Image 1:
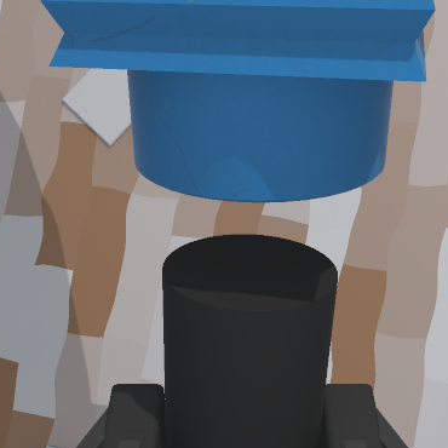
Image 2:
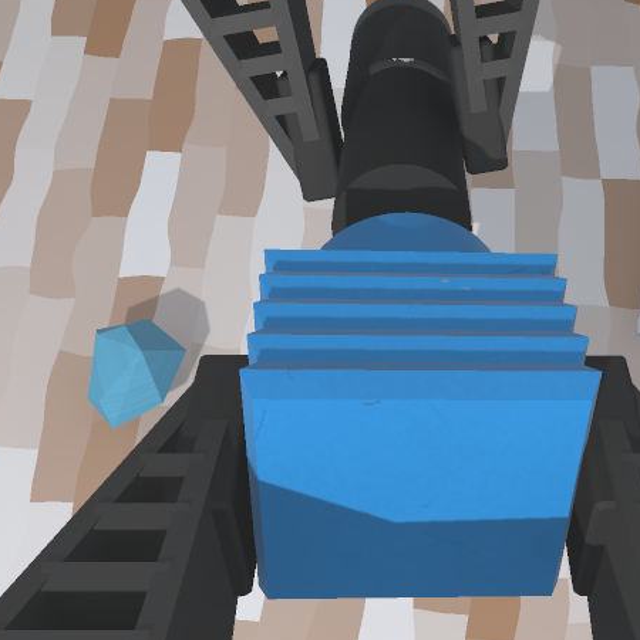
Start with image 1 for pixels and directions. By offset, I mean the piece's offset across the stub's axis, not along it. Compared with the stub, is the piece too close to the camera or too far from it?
Too far
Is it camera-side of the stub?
No.
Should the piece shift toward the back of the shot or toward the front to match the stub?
Toward the front
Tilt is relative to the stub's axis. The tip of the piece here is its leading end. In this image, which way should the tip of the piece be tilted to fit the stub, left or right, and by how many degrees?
Left, 2 degrees
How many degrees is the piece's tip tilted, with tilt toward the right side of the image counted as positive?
2°
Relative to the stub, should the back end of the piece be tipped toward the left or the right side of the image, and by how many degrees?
Toward the right side, 2 degrees
